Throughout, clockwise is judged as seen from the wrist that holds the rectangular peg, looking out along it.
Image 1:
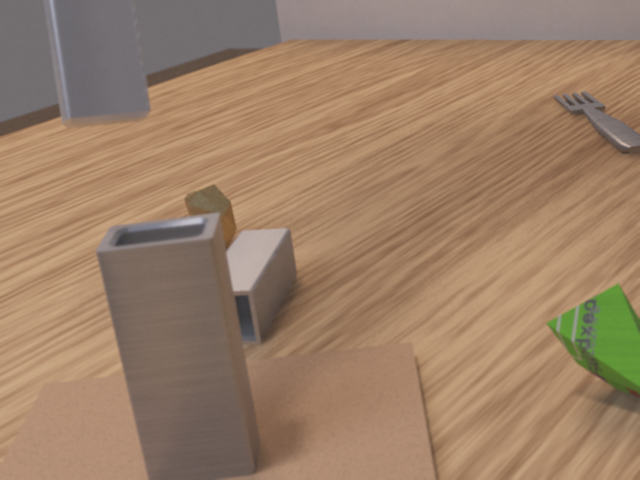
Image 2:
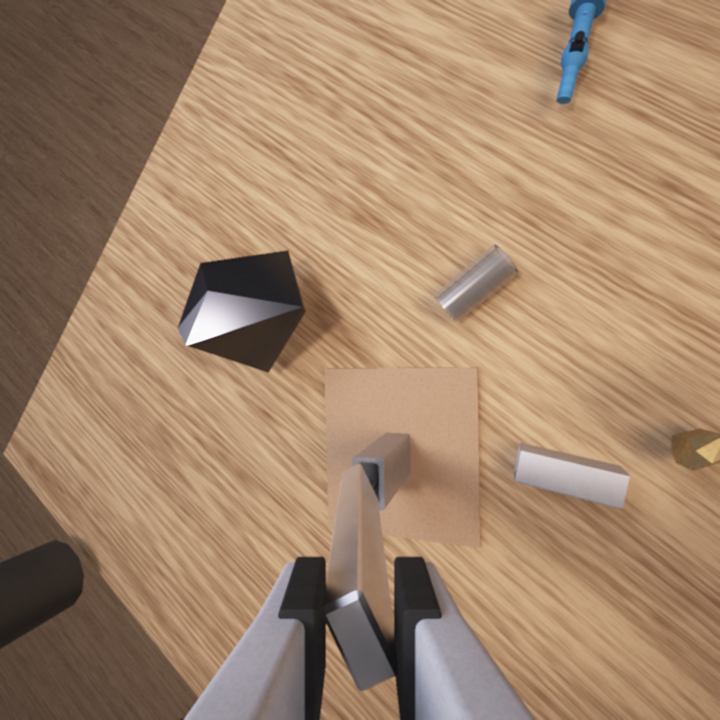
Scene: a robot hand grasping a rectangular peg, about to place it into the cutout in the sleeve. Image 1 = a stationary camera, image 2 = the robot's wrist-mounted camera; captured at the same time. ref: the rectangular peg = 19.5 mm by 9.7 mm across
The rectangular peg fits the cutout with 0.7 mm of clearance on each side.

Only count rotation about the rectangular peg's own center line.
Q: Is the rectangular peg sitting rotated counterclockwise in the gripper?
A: yes

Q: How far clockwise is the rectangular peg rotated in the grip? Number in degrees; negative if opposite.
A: -26
